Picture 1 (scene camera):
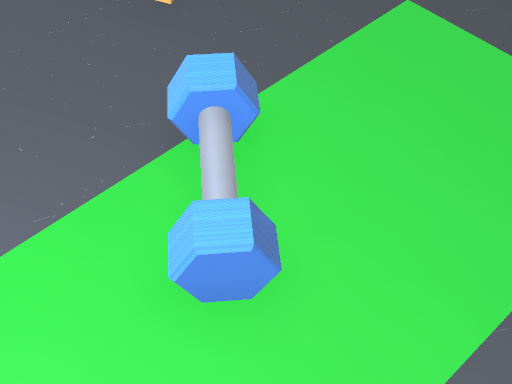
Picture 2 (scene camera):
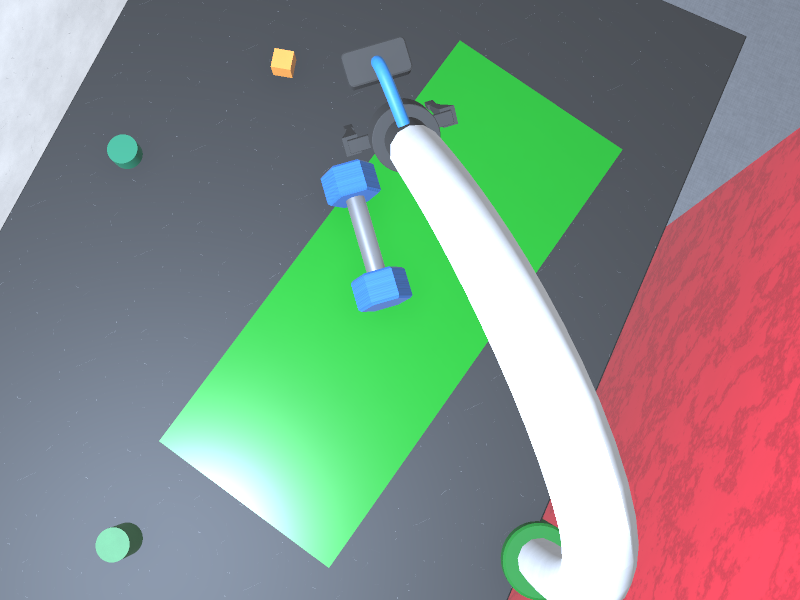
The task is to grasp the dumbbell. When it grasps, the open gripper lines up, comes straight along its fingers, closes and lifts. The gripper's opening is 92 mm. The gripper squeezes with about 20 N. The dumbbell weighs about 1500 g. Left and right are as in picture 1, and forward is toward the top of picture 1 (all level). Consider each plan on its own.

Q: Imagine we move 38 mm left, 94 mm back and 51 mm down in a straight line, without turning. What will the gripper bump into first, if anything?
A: The dumbbell

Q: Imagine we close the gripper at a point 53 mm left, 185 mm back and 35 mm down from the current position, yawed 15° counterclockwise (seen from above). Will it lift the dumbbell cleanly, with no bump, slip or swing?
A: No.

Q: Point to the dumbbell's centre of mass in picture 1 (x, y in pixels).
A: [217, 167]
